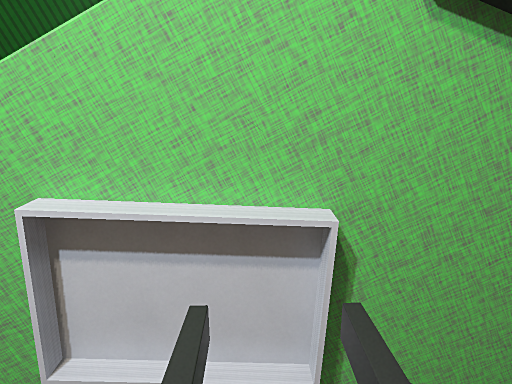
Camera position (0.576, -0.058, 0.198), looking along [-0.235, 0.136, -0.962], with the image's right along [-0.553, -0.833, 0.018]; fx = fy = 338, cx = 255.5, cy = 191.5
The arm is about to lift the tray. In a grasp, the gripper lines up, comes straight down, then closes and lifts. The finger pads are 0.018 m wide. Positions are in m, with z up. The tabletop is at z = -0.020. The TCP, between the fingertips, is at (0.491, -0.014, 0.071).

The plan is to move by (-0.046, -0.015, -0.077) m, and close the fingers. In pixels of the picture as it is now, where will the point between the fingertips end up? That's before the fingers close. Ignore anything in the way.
(322, 286)

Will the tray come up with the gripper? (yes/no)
yes

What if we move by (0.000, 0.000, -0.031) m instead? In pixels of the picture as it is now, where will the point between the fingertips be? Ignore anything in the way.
(271, 284)

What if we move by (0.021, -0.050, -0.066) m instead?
(320, 184)

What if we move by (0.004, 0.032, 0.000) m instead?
(211, 350)

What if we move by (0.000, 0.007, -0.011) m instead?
(260, 314)
